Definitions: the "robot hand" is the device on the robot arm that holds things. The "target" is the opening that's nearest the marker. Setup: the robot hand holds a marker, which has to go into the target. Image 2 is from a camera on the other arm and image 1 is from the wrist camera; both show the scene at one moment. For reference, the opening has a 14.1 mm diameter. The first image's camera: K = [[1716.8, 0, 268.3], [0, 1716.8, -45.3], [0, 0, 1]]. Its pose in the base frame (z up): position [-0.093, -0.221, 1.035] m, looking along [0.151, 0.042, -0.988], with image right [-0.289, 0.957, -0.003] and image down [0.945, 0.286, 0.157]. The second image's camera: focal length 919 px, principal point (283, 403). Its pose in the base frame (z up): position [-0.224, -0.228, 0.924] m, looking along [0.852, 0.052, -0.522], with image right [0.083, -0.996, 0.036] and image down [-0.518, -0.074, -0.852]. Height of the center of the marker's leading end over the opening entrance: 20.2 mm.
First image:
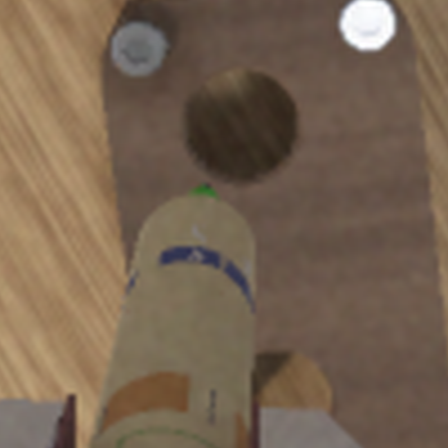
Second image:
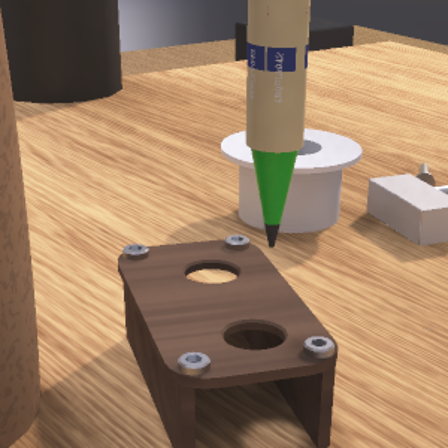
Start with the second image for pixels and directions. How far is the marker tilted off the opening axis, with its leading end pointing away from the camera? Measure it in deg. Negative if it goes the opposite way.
0

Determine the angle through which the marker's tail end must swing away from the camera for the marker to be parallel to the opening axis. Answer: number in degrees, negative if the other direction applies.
0

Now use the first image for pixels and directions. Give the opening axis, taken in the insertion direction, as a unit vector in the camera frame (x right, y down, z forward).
[0.00, -0.16, 0.99]

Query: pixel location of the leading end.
(205, 187)

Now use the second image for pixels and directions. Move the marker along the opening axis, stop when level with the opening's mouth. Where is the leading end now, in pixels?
(269, 329)

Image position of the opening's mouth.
(254, 334)

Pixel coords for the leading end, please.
(271, 246)

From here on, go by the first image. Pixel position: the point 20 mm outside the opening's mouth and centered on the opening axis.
(238, 171)

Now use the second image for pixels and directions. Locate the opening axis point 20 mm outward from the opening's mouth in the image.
(256, 251)

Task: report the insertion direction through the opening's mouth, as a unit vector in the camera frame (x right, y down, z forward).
[-0.04, 0.85, 0.52]

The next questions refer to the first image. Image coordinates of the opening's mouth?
(242, 126)

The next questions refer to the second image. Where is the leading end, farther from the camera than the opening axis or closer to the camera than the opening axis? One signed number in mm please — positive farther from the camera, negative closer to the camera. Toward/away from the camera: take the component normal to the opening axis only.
3

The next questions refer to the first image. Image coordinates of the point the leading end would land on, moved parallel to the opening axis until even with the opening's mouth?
(211, 140)

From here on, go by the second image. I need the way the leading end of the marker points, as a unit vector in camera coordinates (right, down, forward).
[-0.04, 0.85, 0.52]

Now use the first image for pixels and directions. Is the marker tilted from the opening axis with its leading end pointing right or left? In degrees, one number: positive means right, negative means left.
0
